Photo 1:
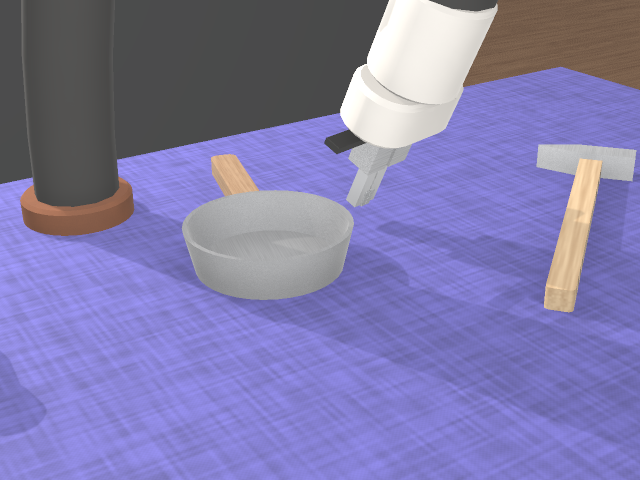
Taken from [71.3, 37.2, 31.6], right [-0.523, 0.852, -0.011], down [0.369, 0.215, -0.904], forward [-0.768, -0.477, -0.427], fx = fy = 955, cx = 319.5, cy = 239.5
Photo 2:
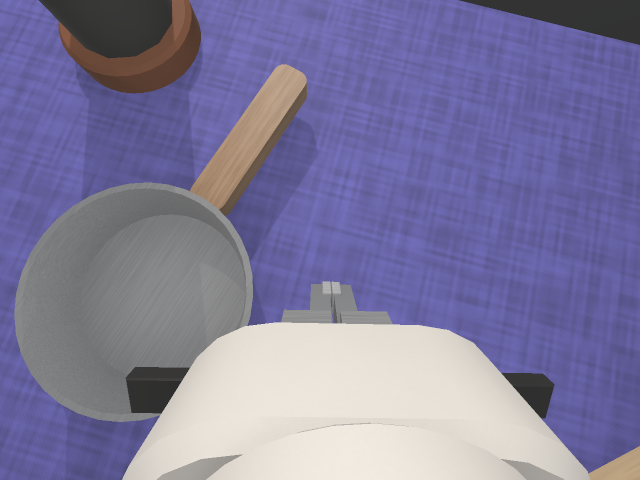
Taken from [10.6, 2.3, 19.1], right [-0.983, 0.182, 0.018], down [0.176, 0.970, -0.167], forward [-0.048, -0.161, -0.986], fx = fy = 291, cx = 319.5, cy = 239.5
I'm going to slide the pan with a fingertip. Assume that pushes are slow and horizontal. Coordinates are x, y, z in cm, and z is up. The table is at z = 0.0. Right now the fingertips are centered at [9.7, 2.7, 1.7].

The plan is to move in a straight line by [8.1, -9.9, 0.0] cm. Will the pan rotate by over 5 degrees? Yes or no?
Yes

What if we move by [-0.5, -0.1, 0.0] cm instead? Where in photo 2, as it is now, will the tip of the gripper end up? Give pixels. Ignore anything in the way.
[338, 289]
